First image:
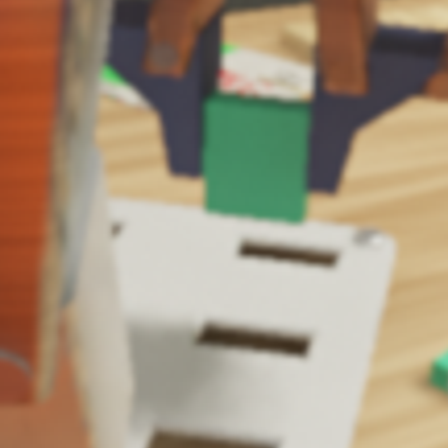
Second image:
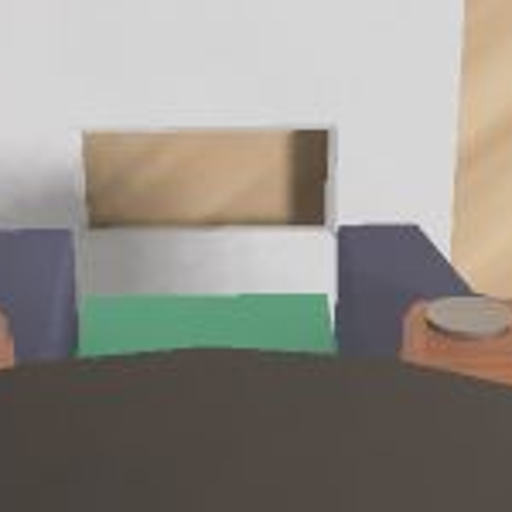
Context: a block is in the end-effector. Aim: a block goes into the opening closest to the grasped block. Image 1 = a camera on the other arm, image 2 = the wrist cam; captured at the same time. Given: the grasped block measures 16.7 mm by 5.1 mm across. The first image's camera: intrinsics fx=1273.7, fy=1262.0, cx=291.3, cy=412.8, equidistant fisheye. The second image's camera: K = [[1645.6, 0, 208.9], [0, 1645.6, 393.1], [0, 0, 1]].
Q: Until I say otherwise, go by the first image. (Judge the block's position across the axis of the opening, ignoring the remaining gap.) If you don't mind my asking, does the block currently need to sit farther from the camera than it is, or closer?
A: farther
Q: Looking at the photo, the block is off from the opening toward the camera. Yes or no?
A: Yes
